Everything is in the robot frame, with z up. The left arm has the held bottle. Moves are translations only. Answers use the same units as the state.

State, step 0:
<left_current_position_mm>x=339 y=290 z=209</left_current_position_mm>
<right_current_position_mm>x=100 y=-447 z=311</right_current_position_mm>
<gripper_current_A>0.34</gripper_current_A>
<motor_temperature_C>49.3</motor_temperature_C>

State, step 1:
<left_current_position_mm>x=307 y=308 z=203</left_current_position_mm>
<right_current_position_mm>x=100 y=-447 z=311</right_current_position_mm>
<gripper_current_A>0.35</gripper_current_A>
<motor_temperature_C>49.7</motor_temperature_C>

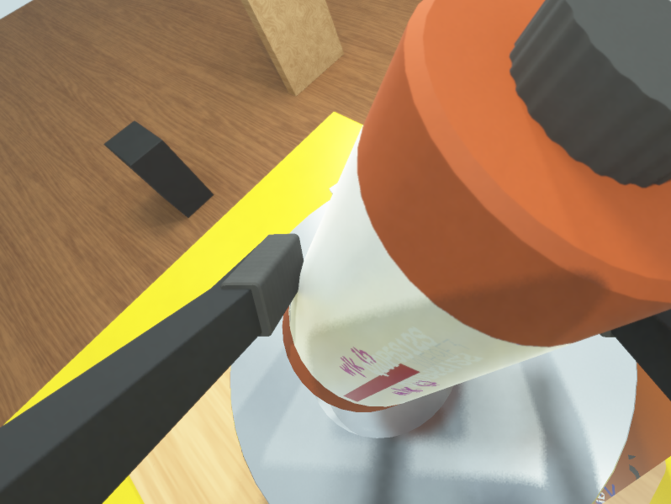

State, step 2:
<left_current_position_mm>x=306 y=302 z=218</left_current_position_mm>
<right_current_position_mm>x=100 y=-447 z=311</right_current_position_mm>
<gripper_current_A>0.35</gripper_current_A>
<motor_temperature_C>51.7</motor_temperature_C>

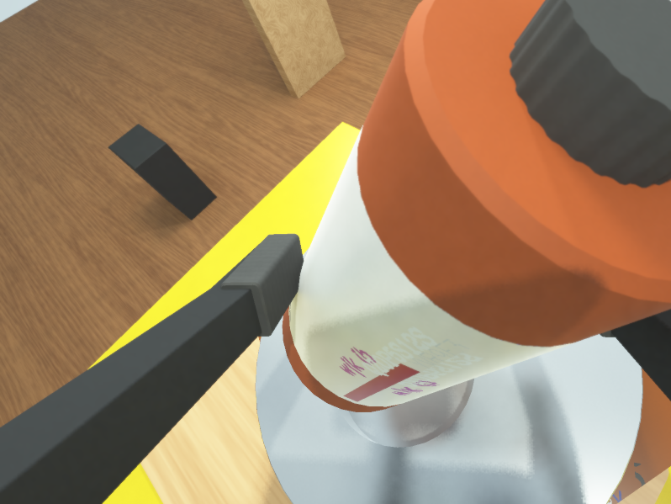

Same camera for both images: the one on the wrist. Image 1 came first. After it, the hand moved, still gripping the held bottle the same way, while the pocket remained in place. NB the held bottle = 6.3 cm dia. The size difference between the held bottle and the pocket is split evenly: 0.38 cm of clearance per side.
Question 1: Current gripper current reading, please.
0.35 A

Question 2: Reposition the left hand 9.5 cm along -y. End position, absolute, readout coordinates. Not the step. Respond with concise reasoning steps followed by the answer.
Now at x=306 y=302 z=218
Move by x=0 y=-95 z=0
x: 306 + 0 = 306
y: 302 - 95 = 207
z: 218 + 0 = 218
Answer: x=306 y=207 z=218
